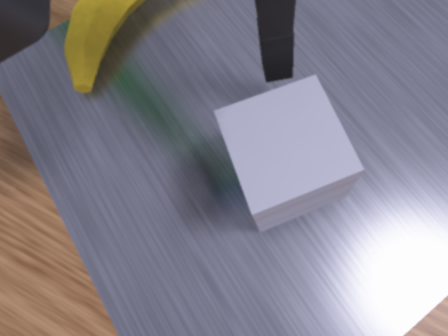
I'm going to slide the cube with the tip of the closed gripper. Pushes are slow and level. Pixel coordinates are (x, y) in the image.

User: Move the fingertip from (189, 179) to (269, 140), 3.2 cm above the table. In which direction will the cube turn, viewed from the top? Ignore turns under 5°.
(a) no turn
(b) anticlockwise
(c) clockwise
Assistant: c
